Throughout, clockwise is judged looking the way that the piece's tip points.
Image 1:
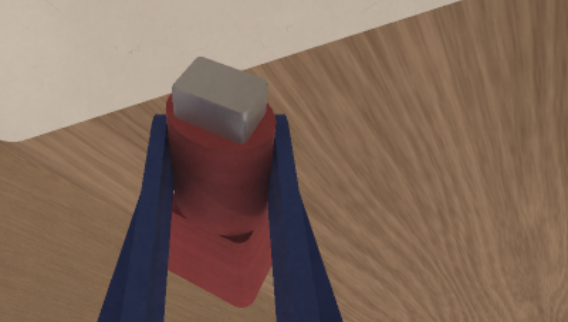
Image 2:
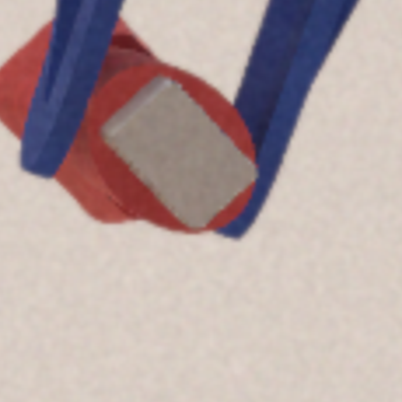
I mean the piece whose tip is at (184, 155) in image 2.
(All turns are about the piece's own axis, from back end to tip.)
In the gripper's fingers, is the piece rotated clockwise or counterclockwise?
Counterclockwise
